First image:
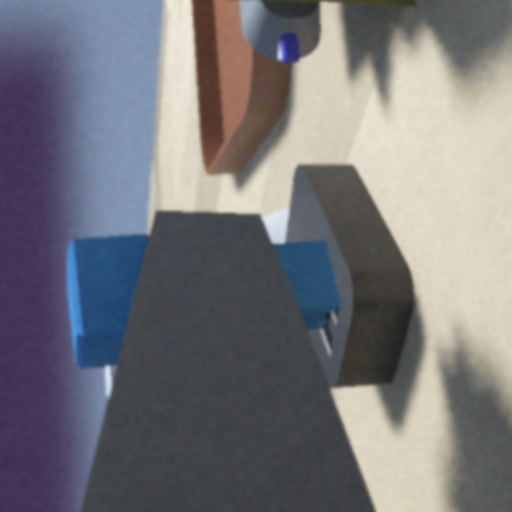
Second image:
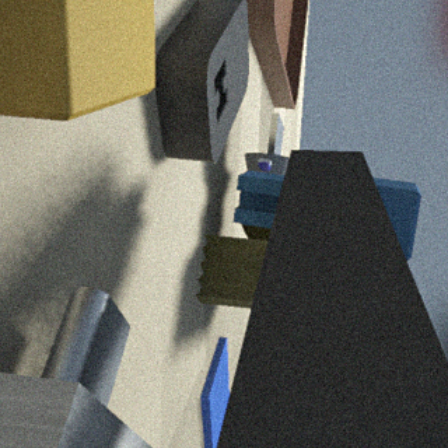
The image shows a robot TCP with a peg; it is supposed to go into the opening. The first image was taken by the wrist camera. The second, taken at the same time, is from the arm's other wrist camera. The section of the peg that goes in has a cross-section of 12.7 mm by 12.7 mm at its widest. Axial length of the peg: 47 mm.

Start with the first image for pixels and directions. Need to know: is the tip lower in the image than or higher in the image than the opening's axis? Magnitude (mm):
5 mm higher
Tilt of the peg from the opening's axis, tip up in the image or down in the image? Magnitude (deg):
3° up
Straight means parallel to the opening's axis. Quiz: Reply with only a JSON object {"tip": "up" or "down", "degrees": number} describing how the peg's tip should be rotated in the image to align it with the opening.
{"tip": "down", "degrees": 3}
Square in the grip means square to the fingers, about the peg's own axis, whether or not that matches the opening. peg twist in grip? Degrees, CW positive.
+29°
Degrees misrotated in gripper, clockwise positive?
+29°
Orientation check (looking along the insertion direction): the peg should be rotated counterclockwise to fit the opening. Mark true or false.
True
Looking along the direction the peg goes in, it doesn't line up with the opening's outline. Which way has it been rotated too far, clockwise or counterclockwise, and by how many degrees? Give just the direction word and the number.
clockwise 29
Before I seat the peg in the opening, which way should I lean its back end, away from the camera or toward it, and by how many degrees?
Away from the camera, by 3 degrees.
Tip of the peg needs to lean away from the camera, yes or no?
No
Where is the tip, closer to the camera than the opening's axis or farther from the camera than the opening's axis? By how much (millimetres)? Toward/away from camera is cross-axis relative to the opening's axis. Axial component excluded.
27 mm closer
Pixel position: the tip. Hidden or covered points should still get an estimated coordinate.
[323, 285]
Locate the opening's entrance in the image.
[326, 311]
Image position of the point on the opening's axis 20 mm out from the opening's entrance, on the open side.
[237, 315]
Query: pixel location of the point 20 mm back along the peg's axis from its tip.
[219, 294]
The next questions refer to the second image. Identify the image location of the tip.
[241, 195]
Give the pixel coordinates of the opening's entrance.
[221, 91]
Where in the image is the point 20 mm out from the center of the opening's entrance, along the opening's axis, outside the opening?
[293, 97]
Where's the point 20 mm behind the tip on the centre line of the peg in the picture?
[314, 206]
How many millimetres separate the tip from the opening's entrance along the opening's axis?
8 mm
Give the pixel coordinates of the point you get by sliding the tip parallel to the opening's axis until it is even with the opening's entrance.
[211, 192]
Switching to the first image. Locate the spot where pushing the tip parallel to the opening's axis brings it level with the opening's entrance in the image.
[366, 283]
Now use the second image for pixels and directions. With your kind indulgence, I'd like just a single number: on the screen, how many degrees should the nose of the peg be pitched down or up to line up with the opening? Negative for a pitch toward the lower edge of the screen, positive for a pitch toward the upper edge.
-2°
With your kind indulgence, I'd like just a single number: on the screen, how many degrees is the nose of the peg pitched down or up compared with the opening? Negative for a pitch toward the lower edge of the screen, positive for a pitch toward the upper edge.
+2°
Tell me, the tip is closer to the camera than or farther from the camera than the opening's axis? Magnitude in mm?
3 mm closer
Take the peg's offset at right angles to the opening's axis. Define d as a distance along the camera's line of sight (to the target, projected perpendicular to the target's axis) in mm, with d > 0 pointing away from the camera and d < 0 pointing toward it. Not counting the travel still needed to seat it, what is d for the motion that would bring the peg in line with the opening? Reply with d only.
3
